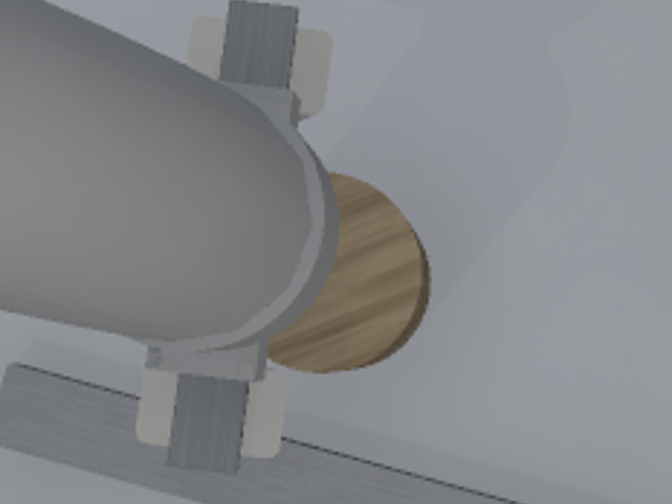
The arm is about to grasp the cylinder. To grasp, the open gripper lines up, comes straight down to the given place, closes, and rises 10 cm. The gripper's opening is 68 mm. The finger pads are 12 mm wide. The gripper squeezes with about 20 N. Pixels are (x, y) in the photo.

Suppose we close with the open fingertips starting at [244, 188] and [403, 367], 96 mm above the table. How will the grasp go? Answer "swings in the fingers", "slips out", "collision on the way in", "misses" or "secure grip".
misses
